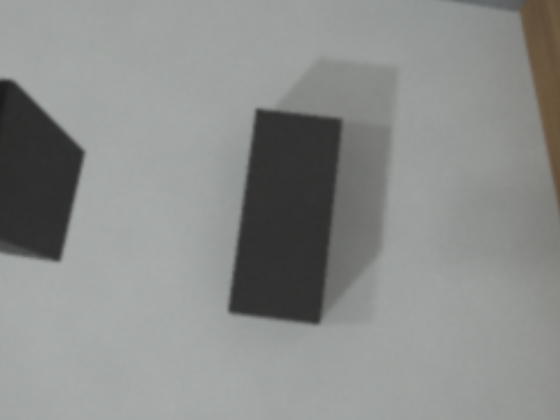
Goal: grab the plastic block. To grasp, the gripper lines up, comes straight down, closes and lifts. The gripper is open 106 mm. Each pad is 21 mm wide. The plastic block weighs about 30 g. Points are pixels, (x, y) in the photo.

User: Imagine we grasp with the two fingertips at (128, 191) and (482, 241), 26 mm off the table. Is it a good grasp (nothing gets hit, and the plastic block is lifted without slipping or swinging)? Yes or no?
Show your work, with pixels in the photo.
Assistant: Way in: clear.
Between the pads: nothing. They close 8 mm short of it.
Answer: No
